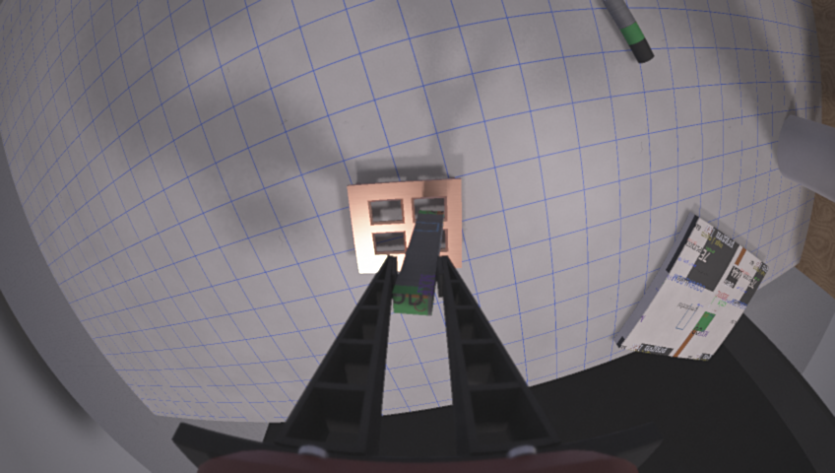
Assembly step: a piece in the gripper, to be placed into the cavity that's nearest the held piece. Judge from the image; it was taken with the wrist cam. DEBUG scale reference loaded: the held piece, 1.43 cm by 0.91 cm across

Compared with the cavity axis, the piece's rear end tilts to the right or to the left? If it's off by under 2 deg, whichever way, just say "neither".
Left
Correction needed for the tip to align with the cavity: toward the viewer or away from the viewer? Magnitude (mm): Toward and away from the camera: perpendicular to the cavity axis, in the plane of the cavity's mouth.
0.4 mm toward
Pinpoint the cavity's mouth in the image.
[429, 209]
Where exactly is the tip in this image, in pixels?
[431, 217]
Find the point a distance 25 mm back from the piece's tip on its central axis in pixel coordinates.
[427, 235]
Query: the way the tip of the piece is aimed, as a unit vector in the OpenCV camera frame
[0.12, -0.42, 0.90]
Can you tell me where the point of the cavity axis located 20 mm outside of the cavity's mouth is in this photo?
[430, 222]
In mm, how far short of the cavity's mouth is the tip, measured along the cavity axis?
12.5 mm
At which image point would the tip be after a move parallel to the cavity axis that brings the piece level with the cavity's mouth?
[430, 210]
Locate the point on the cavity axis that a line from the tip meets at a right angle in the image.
[430, 217]
